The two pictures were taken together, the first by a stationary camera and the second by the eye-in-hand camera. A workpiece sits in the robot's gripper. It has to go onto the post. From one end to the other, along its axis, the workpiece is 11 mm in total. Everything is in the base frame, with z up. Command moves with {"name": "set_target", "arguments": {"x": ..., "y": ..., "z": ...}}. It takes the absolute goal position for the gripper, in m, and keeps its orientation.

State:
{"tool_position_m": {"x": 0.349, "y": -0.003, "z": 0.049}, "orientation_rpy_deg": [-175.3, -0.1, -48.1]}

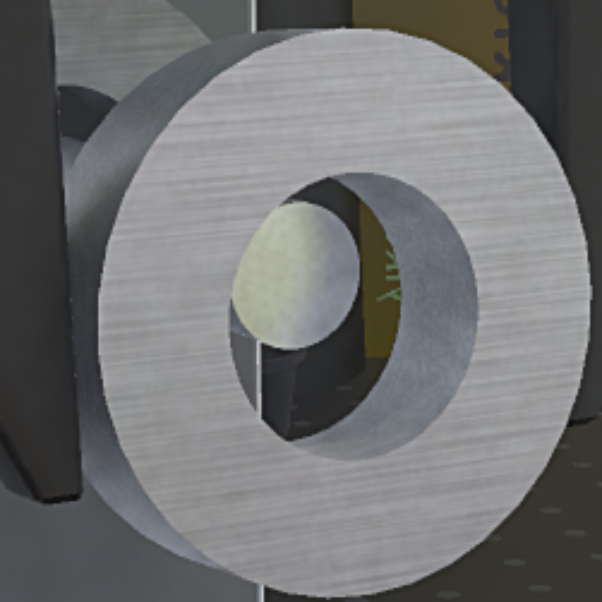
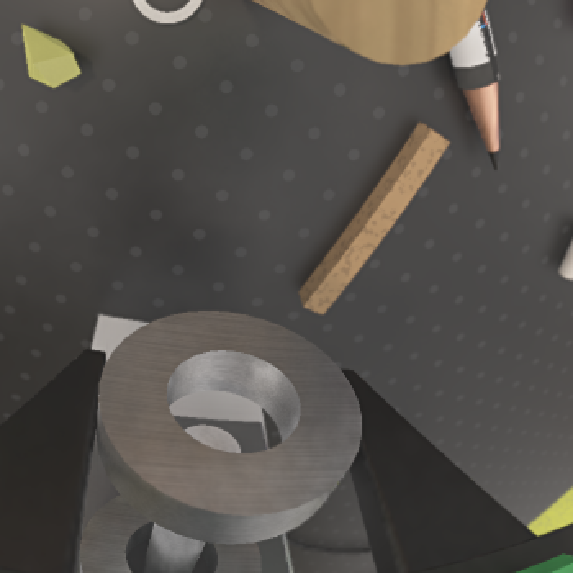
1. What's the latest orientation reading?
[-175.3, -0.1, -48.1]

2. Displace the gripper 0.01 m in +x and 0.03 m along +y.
{"name": "set_target", "arguments": {"x": 0.359, "y": 0.027, "z": 0.049}}
